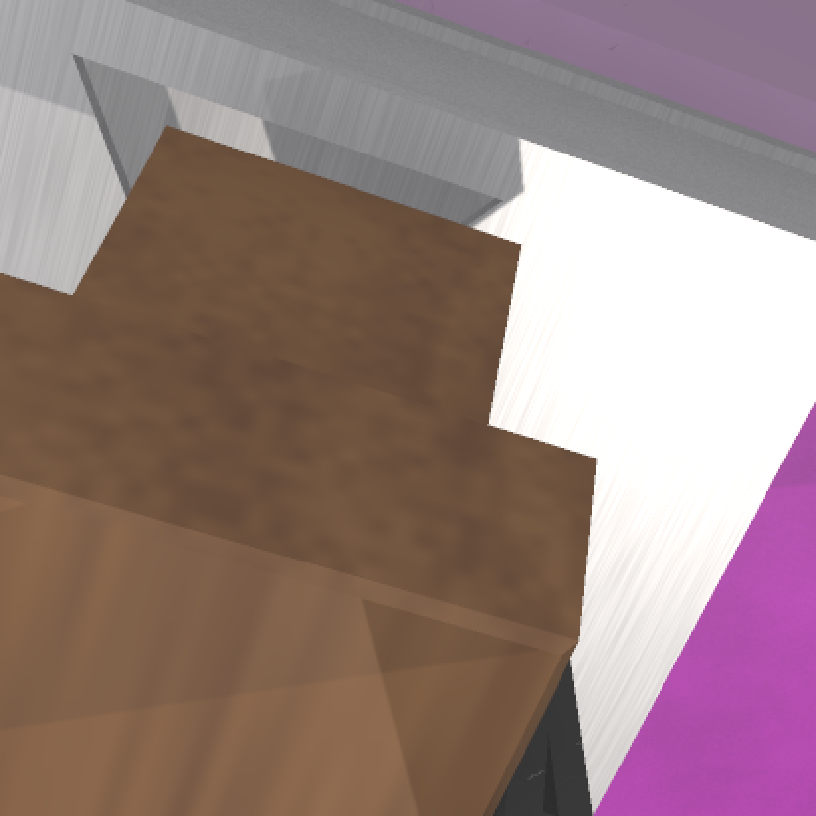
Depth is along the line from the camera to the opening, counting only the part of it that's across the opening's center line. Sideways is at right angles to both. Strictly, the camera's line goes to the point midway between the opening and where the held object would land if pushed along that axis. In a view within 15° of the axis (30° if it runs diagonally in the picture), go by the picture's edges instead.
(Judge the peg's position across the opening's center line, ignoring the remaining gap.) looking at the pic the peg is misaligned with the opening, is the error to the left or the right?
to the right
